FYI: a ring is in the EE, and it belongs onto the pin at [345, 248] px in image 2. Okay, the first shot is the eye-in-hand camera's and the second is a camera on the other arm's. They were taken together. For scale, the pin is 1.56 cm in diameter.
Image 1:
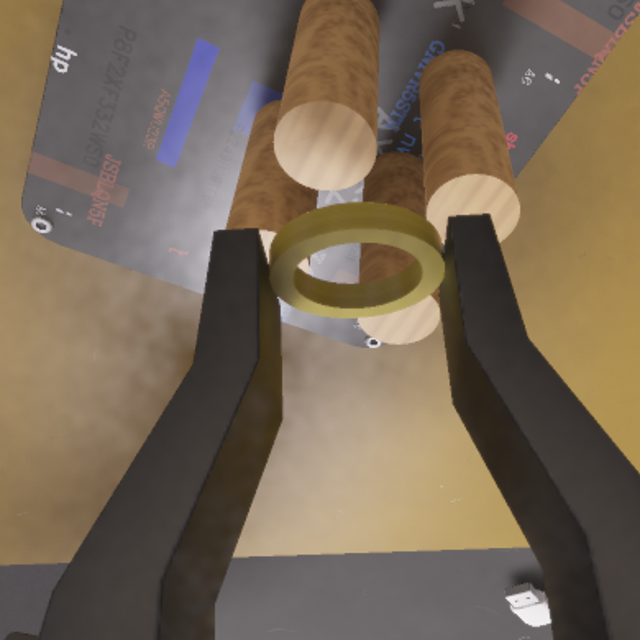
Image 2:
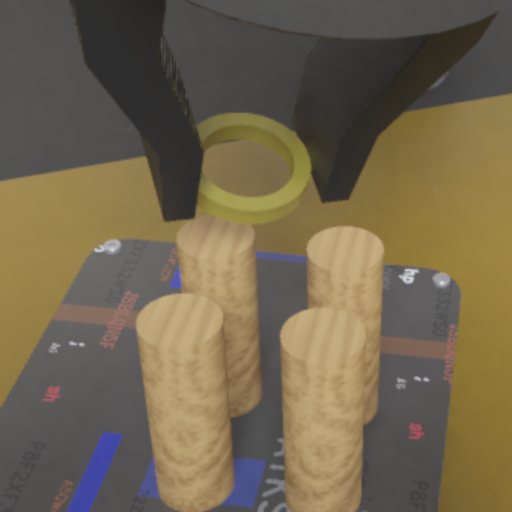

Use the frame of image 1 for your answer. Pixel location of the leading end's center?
(356, 251)

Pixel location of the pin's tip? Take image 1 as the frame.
(473, 214)

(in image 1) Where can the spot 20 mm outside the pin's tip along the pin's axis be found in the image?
(483, 295)

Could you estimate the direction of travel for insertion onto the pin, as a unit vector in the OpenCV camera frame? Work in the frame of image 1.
[-0.04, -0.71, 0.70]

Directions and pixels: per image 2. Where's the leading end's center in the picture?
(244, 174)

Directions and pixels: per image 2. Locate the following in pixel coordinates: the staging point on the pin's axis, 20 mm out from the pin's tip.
(346, 166)

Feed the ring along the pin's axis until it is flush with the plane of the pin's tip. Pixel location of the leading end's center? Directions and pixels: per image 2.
(248, 247)

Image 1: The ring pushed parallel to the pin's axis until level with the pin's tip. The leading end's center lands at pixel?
(360, 181)

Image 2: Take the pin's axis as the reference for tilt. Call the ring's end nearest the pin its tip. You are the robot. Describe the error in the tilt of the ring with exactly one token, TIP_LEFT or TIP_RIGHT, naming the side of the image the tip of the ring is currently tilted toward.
TIP_LEFT

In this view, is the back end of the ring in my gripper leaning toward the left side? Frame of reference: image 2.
No

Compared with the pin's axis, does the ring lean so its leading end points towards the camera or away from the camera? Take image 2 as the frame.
Away

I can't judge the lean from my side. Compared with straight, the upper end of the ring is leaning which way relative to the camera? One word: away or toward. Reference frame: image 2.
toward

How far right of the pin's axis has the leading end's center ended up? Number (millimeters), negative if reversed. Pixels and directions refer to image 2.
-19.5

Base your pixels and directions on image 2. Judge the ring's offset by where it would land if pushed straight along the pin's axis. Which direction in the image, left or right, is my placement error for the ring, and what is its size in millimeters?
Left, 19.5 mm
